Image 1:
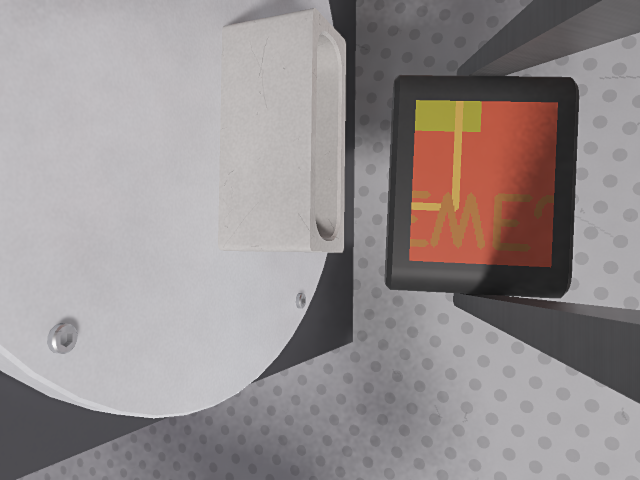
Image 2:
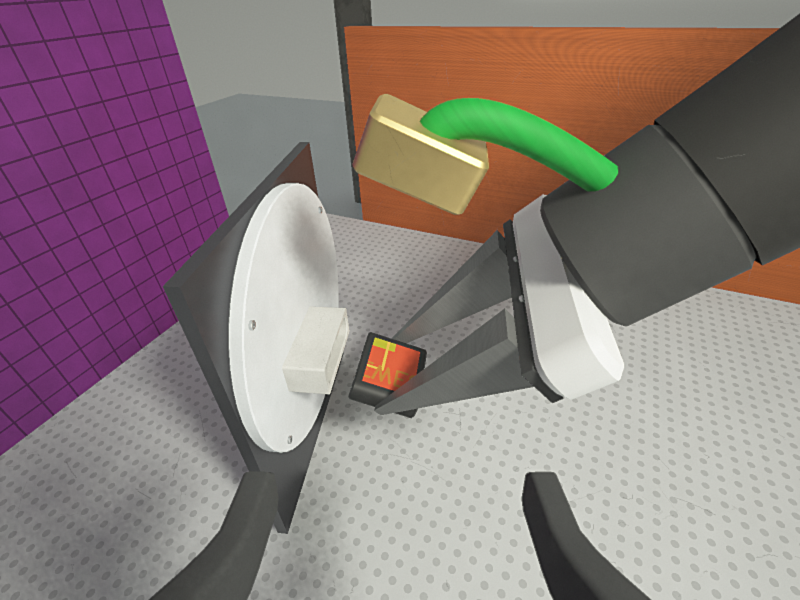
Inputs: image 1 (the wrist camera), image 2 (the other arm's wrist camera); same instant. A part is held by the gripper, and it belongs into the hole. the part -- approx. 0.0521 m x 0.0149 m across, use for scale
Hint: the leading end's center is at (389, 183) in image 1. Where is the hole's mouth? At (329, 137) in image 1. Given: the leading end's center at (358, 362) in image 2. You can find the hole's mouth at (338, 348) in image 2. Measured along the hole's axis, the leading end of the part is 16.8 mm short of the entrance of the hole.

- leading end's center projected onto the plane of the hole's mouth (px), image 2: (333, 361)
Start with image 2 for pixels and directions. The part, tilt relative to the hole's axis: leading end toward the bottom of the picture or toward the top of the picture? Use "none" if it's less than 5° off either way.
up
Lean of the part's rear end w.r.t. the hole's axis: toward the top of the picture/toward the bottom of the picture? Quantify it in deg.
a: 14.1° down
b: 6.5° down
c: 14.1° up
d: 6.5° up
a
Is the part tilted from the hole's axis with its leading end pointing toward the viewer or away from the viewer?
toward
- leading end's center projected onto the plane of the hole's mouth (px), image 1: (326, 186)
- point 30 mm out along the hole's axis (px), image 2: (382, 351)
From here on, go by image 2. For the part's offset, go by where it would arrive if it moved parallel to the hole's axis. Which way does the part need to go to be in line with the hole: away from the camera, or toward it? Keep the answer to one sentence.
It needs to go away from the camera.
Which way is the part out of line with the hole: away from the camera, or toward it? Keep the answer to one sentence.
It is out of line toward the camera.
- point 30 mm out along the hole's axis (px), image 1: (445, 127)
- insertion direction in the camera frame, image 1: [-0.91, 0.00, 0.41]
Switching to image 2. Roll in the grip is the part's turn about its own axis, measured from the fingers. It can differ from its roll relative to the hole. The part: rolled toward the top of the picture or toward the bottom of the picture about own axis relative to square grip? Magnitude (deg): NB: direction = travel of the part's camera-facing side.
down, 0.3°
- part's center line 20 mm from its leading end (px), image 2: (388, 372)
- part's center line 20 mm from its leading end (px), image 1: (472, 186)
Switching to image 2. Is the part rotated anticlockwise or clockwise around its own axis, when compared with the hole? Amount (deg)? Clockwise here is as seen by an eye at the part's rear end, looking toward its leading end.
anticlockwise, 1.2°
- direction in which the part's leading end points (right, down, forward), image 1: [-0.99, -0.04, 0.10]
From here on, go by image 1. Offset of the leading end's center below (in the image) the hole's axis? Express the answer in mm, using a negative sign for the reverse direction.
13
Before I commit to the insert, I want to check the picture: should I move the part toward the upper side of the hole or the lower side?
Move it toward the upper side in the picture.
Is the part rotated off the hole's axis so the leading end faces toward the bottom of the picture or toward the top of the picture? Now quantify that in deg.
up, 5.5°
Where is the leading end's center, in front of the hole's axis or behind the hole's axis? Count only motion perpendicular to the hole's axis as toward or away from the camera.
in front
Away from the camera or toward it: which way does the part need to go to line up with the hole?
away
